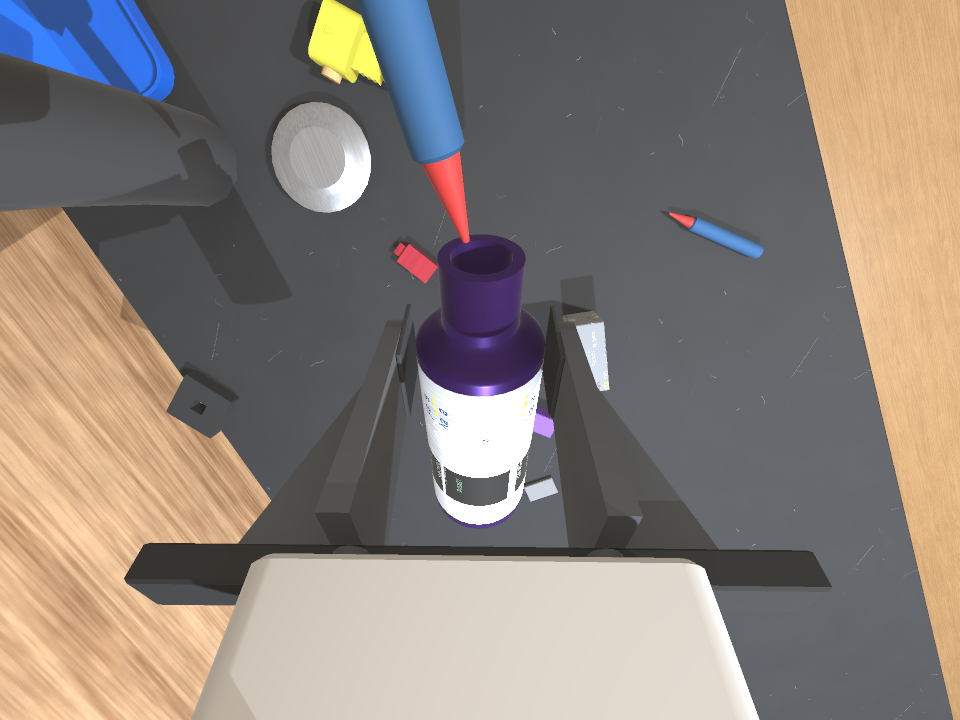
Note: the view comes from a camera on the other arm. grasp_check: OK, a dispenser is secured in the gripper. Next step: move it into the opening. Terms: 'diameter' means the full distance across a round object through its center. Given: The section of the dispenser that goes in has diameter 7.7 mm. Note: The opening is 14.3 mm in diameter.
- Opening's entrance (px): (481, 256)
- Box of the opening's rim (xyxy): [449, 240, 513, 274]
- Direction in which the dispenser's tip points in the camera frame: [0.26, 0.72, 0.64]
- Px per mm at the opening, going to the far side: 2.4
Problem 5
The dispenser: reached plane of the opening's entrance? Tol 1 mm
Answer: No
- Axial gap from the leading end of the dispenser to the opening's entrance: 5.7 mm
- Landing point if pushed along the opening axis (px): (466, 264)
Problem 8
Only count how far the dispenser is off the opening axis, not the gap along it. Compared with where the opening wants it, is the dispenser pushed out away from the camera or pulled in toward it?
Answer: Pulled in
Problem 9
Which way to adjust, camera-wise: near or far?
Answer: Far.
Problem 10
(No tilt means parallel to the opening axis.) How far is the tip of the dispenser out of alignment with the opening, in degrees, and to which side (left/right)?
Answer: 15 degrees, right
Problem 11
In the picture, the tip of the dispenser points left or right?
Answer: right
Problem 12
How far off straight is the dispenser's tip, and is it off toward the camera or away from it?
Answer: 4°, toward the camera
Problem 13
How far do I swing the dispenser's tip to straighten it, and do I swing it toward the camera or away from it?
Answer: 4°, away from the camera
